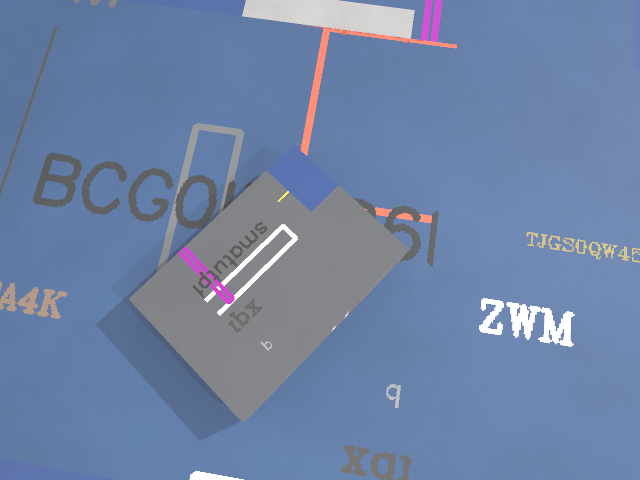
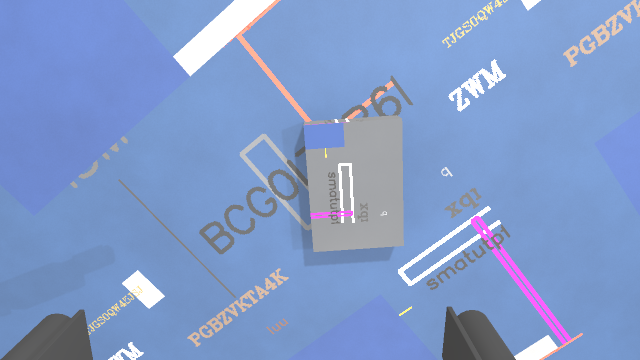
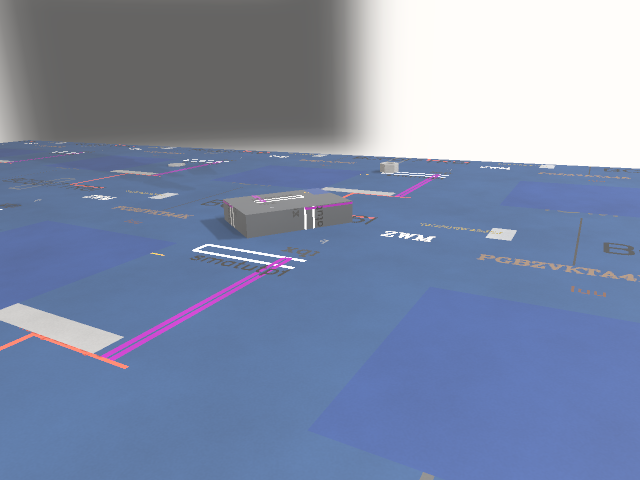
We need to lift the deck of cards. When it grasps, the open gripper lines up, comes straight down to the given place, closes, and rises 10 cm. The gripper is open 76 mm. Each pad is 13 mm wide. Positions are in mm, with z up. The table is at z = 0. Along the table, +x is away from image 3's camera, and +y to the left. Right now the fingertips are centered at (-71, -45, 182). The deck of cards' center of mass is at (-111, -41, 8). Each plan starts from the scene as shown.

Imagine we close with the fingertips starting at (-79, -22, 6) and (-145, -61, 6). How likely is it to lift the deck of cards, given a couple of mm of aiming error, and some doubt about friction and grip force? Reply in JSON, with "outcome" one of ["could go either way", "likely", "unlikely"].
{"outcome": "likely"}

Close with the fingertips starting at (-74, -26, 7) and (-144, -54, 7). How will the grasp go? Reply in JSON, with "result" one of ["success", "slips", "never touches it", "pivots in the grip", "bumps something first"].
{"result": "success"}

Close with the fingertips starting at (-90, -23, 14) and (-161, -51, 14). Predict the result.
A finger hits the deck of cards on the way in.

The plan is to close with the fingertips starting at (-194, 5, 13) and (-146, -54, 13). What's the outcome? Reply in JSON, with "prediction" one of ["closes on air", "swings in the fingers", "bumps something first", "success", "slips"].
{"prediction": "closes on air"}

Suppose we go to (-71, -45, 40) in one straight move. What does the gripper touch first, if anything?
Nothing

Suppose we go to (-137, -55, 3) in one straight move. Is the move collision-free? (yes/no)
no

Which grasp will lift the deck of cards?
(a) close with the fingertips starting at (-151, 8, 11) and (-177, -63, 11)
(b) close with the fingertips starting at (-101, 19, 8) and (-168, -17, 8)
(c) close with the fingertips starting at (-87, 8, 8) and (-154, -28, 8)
(c)

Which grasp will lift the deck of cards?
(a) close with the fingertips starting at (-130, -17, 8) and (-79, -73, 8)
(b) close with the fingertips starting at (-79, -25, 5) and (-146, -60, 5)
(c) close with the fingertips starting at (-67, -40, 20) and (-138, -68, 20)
(b)

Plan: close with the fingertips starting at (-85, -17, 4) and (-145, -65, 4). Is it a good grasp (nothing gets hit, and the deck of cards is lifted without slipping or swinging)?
Yes.

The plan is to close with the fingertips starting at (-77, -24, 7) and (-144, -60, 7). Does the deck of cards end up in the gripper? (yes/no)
yes

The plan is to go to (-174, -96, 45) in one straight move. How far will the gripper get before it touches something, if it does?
All the way
